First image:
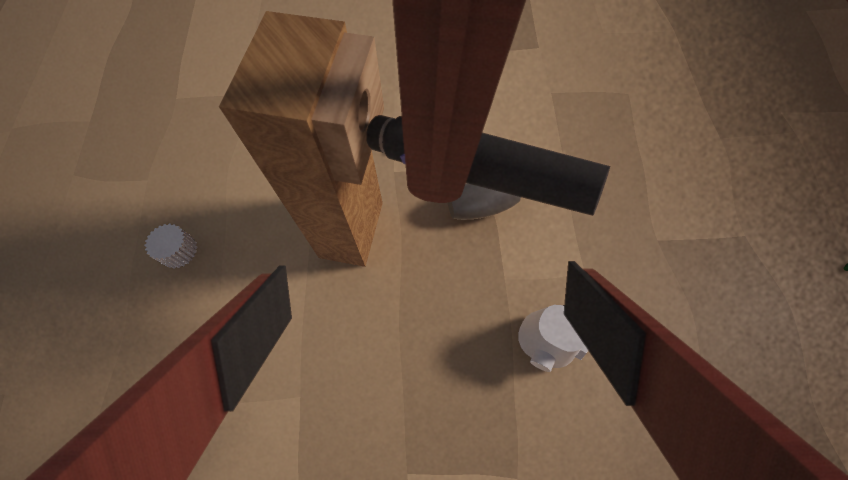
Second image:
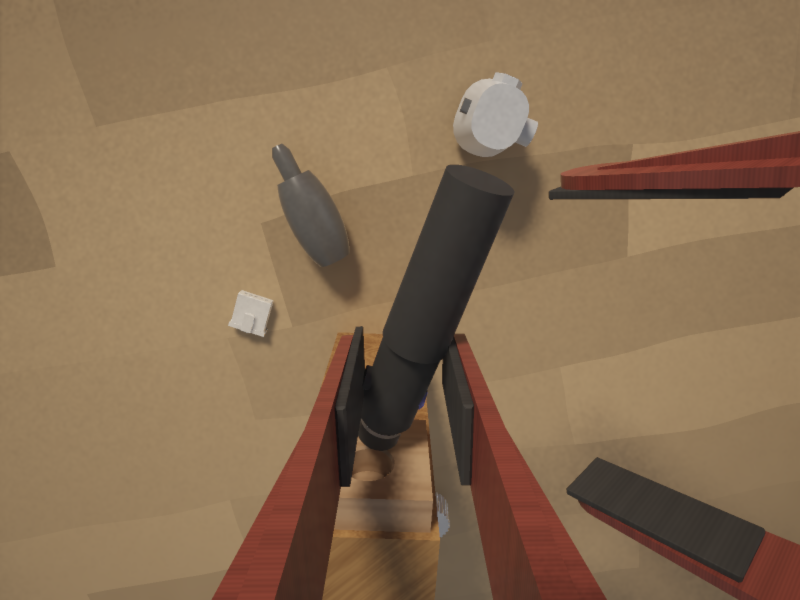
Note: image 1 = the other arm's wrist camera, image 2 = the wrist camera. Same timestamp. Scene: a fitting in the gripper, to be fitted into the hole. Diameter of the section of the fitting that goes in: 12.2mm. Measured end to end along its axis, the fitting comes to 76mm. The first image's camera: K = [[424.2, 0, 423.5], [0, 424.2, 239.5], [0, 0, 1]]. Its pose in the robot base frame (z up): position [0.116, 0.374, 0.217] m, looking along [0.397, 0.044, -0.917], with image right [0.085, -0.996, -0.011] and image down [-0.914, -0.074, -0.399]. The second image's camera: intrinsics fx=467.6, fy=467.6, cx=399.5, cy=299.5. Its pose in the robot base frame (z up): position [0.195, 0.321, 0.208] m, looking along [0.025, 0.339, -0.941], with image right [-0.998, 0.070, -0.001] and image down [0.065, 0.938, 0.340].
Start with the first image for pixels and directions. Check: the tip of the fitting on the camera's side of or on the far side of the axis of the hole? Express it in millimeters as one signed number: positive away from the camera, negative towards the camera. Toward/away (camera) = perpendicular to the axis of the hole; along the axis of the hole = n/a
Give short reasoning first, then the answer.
The first image: tip at (376, 132), hole at (364, 110)
The second image: tip at (377, 433), hole at (368, 462)
Let g be the gap along the axis, d the offset away from the first image's camera, and s the offset downward in the first image
s ≈ 6.4 mm
In the first image it looks 4.6 mm out along the axis: 0.96 g + 0.26 d - 0.01 s = 4.6
In the second image it looks 2.3 mm across the axis (right is positive): -0.57 d + 0.82 s = 2.3
Solving: g = 3.5 mm, d = 5.2 mm
Final answer: 5.2

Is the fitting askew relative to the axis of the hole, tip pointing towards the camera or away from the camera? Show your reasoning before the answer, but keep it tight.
If it were straight, the fitting would be seen about 76° from end-on
It's seen about 58° from end-on
Its rear end leans 76 - 58 = 18° towards the camera, so its tip points away from the camera
Final answer: away
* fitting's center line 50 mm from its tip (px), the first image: (514, 168)
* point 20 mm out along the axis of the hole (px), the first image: (424, 120)
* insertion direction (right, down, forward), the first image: [-0.98, -0.18, 0.09]
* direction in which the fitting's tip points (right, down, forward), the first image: [-0.87, -0.31, 0.37]
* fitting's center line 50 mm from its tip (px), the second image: (436, 286)
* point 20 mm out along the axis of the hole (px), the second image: (369, 396)
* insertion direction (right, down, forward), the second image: [-0.04, 0.94, 0.34]
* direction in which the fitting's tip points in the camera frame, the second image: [-0.29, 0.81, 0.51]
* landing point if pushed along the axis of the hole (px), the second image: (376, 443)
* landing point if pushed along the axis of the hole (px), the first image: (366, 130)

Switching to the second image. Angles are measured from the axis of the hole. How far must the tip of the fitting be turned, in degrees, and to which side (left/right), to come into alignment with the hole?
14 degrees, right

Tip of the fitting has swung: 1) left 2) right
1

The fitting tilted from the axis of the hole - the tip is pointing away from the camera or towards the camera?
away

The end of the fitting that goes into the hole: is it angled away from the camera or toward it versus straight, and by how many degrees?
Away from the camera, 13°
